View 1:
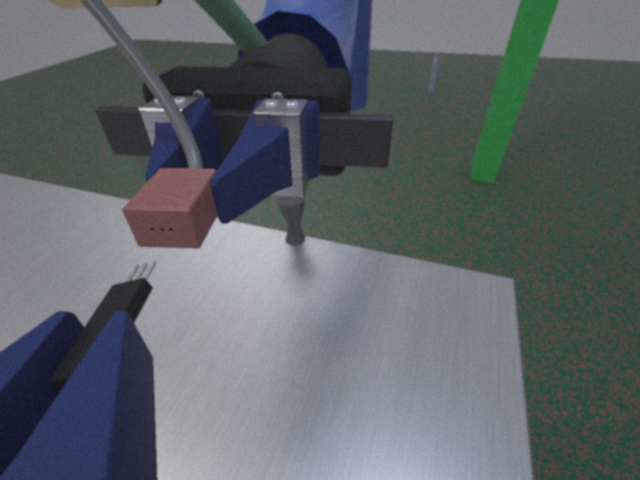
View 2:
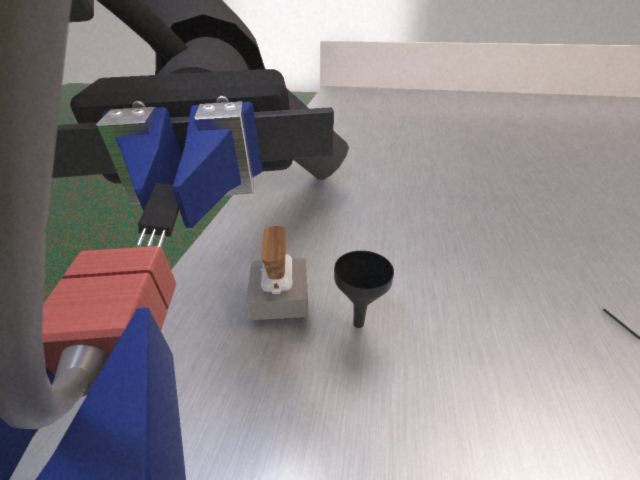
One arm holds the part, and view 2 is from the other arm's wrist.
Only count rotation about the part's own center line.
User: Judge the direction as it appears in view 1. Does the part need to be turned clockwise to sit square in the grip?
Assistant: yes

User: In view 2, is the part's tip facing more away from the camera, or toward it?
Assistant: toward
